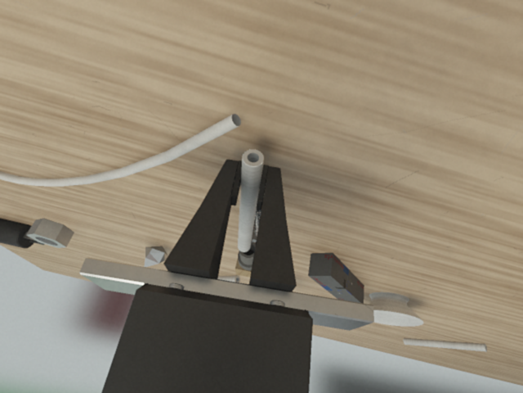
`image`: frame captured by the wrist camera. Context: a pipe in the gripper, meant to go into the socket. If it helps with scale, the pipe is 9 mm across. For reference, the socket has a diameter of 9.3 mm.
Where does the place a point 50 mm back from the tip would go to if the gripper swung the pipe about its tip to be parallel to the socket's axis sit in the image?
(239, 213)
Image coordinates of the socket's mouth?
(248, 249)
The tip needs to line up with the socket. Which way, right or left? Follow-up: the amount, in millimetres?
Right, 3.0 mm
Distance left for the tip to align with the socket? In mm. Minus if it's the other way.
-3.0
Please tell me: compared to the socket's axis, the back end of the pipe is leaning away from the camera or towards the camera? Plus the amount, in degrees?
Towards, 1.2 degrees
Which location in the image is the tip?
(244, 245)
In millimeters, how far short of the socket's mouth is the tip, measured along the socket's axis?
8.5 mm
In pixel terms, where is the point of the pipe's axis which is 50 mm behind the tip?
(247, 214)
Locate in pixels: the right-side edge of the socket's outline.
(255, 248)
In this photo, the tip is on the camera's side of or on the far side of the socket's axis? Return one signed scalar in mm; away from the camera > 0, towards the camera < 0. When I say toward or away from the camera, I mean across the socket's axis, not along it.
-0.3
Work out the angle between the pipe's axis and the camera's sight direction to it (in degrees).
20.4 degrees
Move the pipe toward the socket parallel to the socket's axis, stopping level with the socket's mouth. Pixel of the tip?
(244, 250)
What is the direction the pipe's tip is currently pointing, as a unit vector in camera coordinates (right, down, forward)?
[-0.08, 0.48, 0.87]
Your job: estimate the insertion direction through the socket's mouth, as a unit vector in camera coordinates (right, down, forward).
[0.00, 0.49, 0.87]
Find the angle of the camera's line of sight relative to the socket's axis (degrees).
20.5 degrees
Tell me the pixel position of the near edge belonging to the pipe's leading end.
(244, 252)
